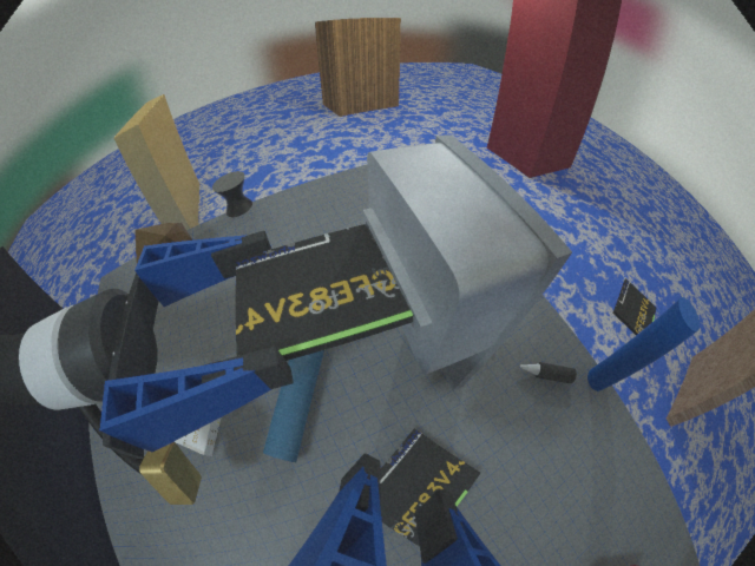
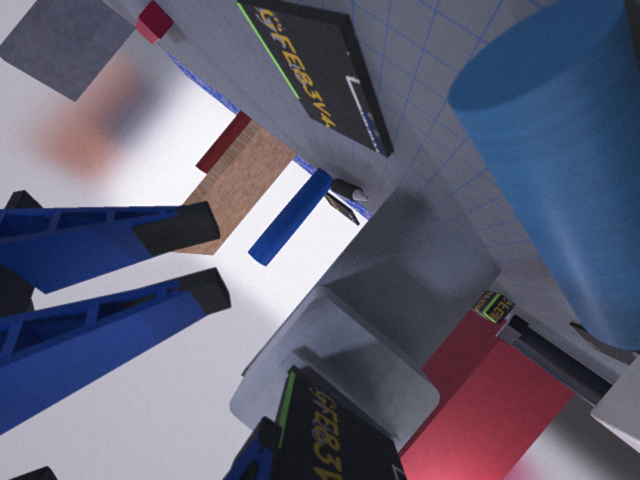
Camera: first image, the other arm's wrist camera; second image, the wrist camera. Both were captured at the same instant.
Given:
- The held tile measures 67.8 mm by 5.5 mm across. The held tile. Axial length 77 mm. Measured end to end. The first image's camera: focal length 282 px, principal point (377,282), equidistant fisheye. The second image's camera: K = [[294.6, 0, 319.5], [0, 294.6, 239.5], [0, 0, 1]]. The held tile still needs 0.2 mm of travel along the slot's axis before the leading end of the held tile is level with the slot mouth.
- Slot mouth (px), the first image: (386,267)
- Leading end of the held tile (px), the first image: (385,266)
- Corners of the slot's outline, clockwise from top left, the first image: (365,220), (414,322), (413,328), (366,228)
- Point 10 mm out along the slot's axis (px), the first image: (367,273)
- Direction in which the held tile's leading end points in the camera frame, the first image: [0.94, -0.27, 0.19]
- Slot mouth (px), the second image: (337,408)
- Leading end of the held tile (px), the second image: (339,409)
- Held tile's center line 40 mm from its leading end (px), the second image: (345,465)
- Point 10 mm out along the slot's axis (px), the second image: (338,419)
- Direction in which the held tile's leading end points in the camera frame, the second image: [0.01, 0.00, 1.00]
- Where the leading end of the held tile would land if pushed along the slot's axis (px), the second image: (339,409)
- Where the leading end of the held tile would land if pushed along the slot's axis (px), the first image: (385,265)
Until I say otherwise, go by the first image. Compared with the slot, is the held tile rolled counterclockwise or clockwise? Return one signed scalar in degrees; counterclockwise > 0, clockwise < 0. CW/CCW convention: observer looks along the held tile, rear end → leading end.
+6
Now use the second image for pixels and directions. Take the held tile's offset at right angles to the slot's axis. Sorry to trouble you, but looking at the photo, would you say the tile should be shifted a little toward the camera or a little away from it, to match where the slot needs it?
toward
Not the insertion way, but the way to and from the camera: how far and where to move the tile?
1.0 mm closer to the camera
